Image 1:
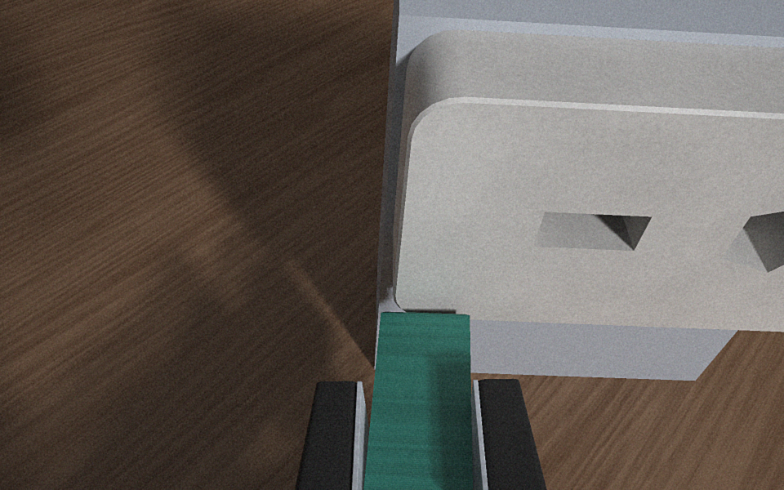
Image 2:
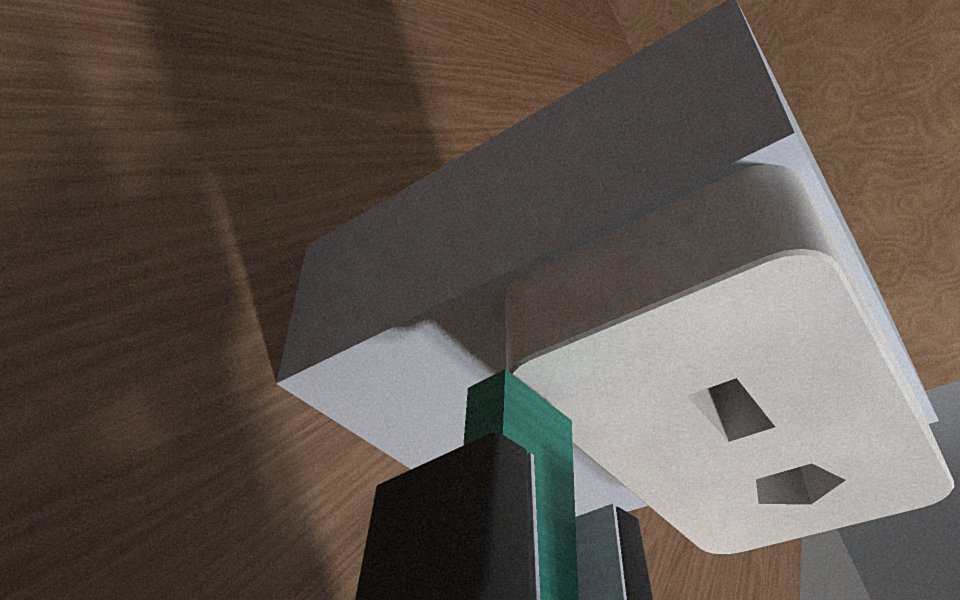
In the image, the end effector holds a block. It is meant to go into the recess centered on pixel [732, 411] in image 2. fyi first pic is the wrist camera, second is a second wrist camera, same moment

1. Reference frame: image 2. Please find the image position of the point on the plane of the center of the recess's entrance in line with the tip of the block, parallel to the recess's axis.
x=520, y=391
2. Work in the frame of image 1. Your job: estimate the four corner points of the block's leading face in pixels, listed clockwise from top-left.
x=385, y=311, x=465, y=314, x=463, y=331, x=387, y=329
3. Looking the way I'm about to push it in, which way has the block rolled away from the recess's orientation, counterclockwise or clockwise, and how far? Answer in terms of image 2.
Counterclockwise, 6°.
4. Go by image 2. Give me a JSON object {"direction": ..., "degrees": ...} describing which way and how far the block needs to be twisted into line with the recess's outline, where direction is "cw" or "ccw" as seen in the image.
{"direction": "cw", "degrees": 6}
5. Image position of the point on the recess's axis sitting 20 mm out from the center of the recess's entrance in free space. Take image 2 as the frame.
x=760, y=523
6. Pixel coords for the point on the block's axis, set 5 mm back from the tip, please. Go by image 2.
x=520, y=426
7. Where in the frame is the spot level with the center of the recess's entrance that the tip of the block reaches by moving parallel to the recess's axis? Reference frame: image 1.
x=425, y=314
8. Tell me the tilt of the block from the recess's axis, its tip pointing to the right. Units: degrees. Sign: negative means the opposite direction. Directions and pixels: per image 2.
2
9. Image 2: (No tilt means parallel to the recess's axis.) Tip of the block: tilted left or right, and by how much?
Right by 2°
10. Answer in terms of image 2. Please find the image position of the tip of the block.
x=520, y=400
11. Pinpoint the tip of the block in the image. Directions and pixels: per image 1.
x=425, y=321
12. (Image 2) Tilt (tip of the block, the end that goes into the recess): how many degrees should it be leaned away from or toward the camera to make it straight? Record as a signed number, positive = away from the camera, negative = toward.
-3°
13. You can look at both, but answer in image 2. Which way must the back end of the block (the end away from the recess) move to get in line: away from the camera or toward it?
Away from the camera
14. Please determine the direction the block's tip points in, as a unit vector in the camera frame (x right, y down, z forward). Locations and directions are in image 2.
[0.05, -0.72, 0.69]
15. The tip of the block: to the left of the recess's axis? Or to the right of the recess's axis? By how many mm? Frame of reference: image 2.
34 mm left
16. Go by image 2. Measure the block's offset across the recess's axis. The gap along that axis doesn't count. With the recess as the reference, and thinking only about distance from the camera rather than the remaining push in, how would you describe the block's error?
Closer to the camera than the target
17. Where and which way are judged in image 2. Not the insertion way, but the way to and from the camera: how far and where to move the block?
13 mm farther from the camera
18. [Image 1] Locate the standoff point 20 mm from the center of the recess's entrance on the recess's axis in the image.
x=618, y=332
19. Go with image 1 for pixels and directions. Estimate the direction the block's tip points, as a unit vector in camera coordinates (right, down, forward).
[0.07, -0.75, 0.65]
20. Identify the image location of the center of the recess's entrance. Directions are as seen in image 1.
x=590, y=232
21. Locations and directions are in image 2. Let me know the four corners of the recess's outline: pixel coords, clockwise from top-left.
x=686, y=395, x=736, y=378, x=775, y=427, x=728, y=442
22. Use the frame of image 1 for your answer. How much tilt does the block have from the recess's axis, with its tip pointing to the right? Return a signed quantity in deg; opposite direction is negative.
3
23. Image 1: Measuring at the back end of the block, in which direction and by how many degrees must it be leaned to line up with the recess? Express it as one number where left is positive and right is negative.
-3°
